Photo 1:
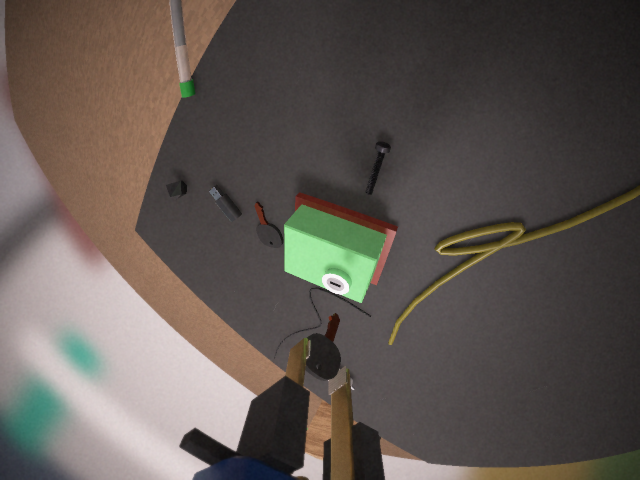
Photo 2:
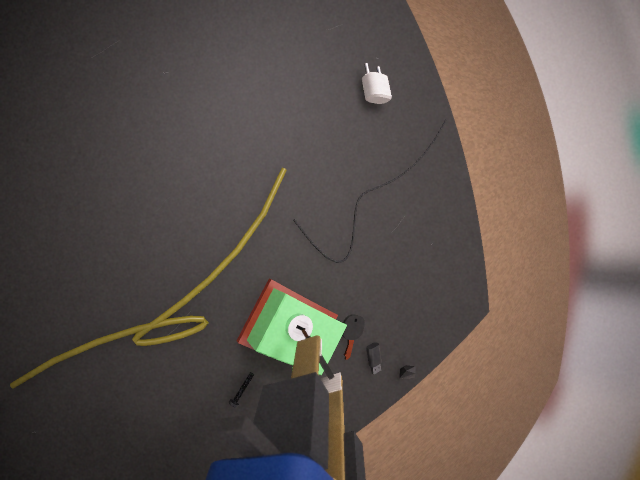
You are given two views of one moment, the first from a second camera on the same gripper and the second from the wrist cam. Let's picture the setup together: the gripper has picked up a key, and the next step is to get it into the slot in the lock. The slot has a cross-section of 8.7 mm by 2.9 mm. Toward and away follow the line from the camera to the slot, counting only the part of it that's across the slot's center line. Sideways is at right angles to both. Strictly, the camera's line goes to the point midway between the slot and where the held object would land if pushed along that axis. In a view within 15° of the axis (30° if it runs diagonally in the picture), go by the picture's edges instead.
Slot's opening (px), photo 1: (335, 284)
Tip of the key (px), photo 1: (335, 314)
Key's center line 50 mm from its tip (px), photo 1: (315, 373)
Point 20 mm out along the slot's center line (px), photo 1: (324, 304)
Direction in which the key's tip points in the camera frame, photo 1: [0.27, -0.50, 0.82]
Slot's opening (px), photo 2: (300, 328)
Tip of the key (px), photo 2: (304, 332)
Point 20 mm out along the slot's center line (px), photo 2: (312, 335)
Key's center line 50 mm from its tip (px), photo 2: (326, 368)
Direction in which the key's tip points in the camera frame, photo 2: [-0.30, -0.12, 0.95]
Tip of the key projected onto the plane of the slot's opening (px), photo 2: (290, 323)
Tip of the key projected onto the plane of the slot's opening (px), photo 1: (348, 289)
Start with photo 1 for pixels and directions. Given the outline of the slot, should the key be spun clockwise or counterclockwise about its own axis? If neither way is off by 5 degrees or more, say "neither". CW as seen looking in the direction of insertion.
Counterclockwise
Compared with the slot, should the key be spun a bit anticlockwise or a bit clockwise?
anticlockwise
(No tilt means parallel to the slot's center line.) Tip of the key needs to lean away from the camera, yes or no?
No
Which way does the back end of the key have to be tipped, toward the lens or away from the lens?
Away from the lens
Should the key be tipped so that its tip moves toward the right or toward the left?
Its tip should move toward the right.
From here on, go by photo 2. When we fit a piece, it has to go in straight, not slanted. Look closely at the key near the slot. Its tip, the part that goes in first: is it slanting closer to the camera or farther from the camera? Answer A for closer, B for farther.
B
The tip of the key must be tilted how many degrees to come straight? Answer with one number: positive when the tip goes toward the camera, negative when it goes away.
+6°
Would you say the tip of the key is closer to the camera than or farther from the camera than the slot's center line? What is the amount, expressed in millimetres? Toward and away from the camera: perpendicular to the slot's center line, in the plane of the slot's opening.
Closer, 10.2 mm
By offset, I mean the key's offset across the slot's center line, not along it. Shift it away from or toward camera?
Away
